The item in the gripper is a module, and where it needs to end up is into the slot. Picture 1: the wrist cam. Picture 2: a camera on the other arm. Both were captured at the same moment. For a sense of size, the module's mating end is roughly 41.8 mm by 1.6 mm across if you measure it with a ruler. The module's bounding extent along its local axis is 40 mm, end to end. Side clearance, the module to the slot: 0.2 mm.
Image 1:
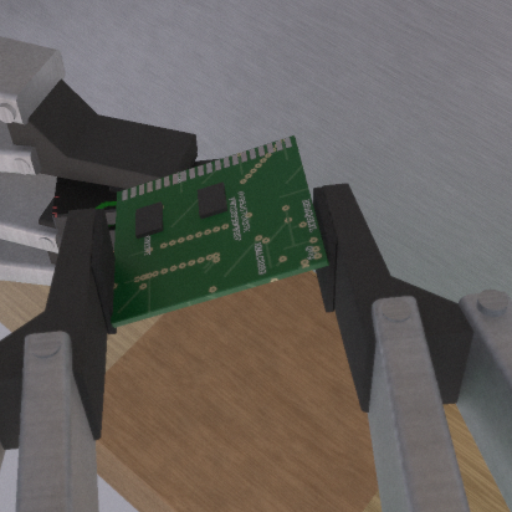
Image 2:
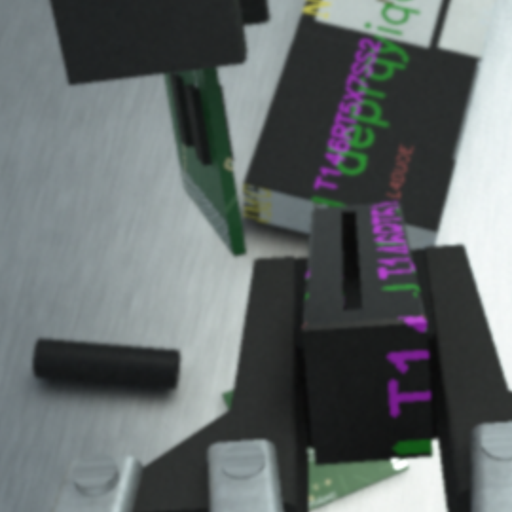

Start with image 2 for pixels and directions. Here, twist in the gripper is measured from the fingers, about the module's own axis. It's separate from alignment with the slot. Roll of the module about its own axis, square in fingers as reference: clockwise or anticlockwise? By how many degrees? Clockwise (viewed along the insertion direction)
Anticlockwise, 15°
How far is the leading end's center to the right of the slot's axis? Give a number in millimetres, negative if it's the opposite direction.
-17
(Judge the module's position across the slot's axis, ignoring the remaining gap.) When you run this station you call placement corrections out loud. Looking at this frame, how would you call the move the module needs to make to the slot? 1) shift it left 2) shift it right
2
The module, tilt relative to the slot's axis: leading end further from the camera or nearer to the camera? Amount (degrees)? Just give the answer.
0°
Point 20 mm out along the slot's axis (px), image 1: (161, 283)
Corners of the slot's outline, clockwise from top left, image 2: (340, 211), (355, 210), (362, 309), (343, 310)
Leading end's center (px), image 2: (211, 218)
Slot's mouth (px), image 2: (350, 253)
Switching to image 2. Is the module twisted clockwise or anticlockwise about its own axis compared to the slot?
Anticlockwise
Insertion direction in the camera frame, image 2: [0.07, 0.93, 0.37]
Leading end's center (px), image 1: (205, 166)
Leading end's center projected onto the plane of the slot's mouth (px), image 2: (213, 237)
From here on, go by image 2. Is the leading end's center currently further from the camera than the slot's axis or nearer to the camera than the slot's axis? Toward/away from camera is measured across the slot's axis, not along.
Further
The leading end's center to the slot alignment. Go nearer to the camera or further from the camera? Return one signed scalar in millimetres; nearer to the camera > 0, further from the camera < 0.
+13
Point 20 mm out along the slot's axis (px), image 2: (338, 88)
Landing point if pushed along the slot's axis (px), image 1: (204, 159)
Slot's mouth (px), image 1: (160, 222)
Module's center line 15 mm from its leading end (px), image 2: (192, 104)
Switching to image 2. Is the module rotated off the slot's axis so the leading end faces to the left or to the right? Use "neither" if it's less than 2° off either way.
Right
